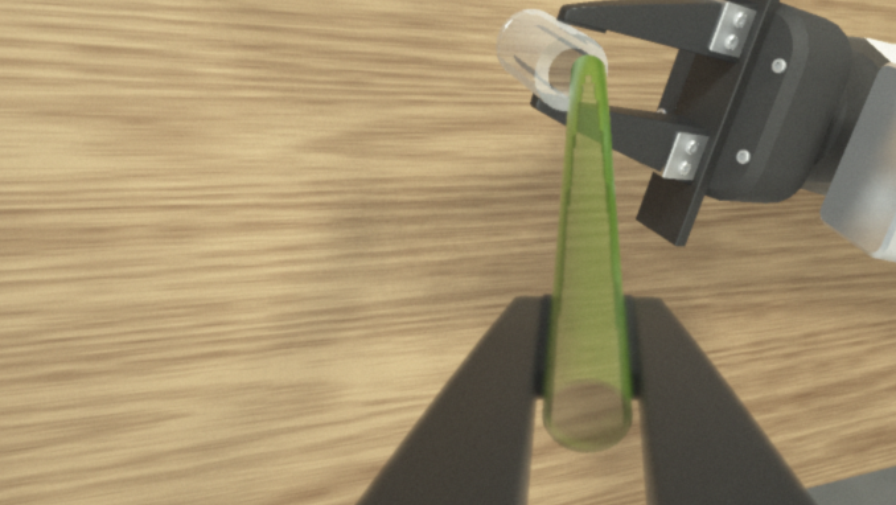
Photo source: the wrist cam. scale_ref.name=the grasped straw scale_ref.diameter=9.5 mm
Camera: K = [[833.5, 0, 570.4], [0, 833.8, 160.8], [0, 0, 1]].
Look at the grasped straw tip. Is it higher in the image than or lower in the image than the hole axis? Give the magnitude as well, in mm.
Higher, 3.5 mm
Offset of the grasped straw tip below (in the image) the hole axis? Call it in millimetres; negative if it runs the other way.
-3.5
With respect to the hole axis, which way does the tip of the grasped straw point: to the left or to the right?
Right
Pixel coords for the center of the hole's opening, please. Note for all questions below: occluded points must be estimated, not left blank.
[571, 73]
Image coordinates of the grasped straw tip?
[588, 72]
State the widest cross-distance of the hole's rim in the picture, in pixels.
51 px
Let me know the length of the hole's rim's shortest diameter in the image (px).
45 px
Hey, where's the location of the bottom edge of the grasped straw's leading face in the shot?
[588, 89]
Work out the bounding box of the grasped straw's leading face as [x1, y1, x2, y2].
[570, 54, 606, 89]
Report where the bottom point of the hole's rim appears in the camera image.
[571, 97]
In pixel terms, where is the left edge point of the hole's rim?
[548, 76]
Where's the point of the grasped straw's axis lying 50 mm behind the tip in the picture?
[588, 130]
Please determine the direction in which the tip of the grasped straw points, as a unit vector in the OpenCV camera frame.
[0.02, -0.35, 0.94]
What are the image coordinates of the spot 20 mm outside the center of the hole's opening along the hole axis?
[601, 93]
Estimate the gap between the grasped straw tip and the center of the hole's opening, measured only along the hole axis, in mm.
11.5 mm
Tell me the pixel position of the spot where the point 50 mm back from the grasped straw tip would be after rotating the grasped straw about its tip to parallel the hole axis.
[682, 132]
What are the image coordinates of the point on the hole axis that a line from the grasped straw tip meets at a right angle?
[588, 84]
